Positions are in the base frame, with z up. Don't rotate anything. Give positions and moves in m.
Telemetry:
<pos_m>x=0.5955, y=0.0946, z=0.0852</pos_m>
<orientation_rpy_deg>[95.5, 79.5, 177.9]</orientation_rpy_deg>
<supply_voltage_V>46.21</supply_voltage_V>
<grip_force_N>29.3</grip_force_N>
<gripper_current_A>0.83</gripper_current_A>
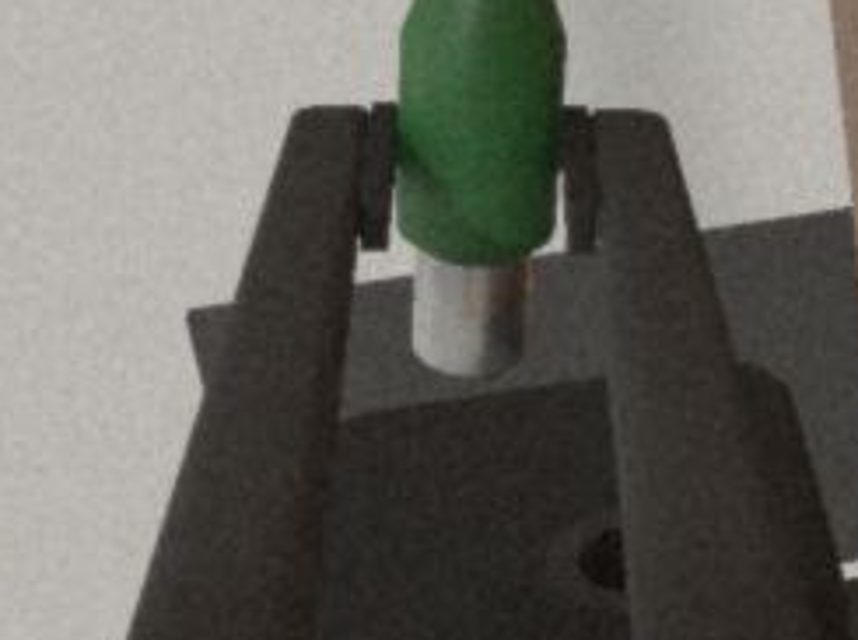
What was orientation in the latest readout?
[95.5, 79.5, 177.9]

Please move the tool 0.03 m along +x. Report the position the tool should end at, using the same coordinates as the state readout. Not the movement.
x=0.6255, y=0.0946, z=0.0852
